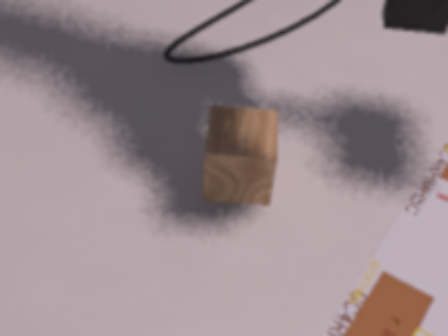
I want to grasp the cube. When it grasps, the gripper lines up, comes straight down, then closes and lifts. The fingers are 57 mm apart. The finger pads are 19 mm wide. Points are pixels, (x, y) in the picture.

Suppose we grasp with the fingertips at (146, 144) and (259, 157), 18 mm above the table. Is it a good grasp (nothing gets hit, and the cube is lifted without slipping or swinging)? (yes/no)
no
